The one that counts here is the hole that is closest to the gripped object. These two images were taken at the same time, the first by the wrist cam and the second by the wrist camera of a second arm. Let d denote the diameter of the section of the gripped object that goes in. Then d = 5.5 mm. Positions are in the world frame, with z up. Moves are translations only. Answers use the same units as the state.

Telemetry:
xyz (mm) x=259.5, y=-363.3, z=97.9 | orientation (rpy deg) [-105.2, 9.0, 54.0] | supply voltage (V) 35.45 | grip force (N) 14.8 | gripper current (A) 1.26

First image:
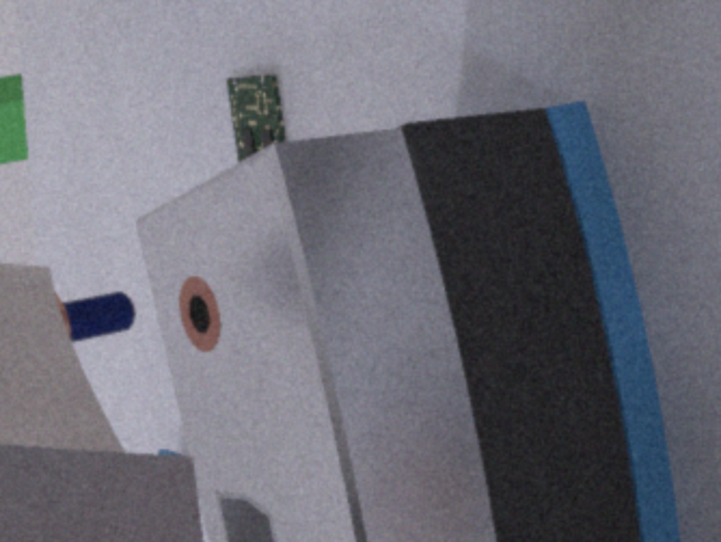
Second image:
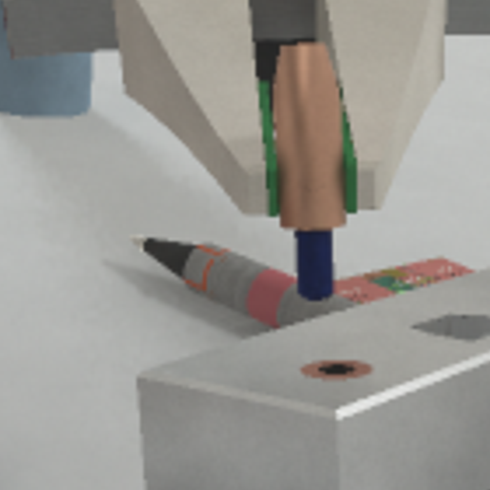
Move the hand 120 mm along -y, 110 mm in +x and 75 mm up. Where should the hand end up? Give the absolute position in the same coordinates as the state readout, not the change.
x=369.5, y=-483.3, z=172.9
